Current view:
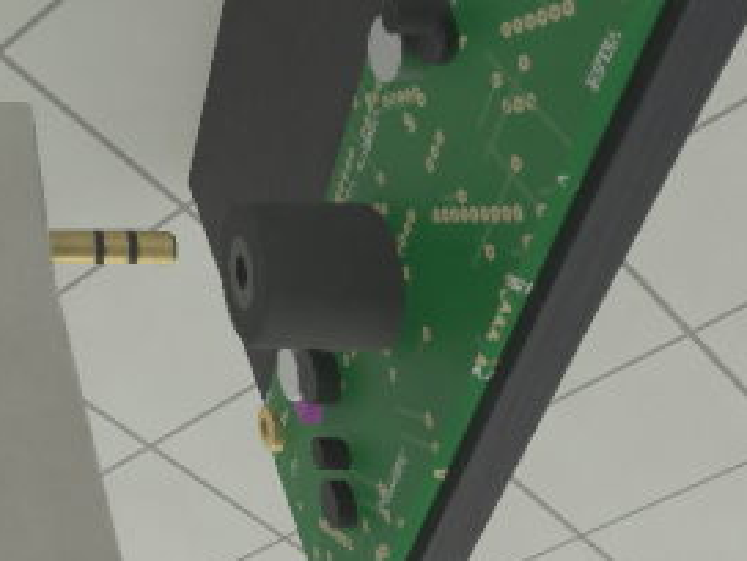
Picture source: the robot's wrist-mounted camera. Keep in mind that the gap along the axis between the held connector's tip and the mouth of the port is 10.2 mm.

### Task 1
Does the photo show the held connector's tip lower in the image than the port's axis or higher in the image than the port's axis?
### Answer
higher
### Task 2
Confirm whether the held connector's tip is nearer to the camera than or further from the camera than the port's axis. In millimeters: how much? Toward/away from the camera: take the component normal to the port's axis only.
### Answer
nearer, 10 mm
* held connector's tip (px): (174, 247)
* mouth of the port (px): (241, 272)
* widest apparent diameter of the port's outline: 36 px
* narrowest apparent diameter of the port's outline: 11 px
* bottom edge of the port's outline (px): (242, 290)
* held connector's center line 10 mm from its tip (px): (80, 246)
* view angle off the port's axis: 72°
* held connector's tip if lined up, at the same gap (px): (153, 270)
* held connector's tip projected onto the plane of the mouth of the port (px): (269, 249)
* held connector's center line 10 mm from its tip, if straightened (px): (81, 245)
